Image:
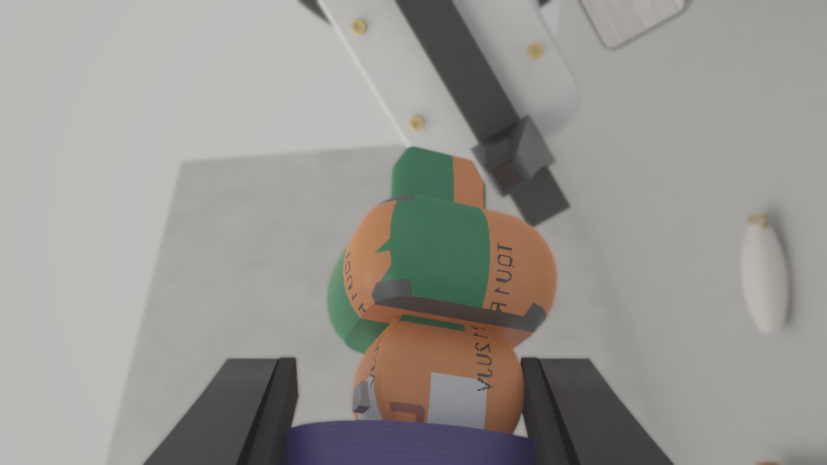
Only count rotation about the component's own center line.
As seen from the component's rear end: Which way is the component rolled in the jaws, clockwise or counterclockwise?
Clockwise
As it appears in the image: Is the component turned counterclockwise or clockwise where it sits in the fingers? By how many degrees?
19.9° clockwise
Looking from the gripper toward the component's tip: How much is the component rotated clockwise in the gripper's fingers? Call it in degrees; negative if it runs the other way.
19.9
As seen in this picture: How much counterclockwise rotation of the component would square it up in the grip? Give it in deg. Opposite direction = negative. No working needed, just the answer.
19.9
